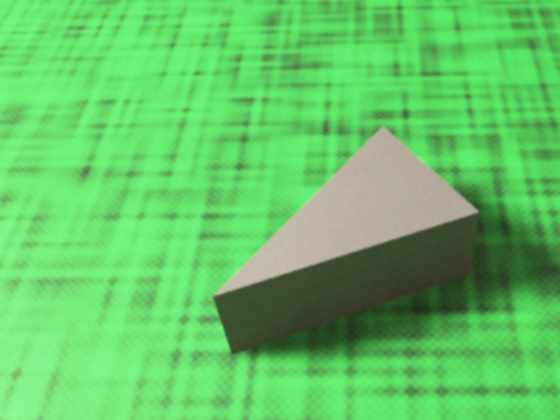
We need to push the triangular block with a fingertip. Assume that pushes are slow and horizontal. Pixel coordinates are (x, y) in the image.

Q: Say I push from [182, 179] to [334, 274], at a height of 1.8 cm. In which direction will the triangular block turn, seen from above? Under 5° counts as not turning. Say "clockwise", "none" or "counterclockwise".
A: counterclockwise
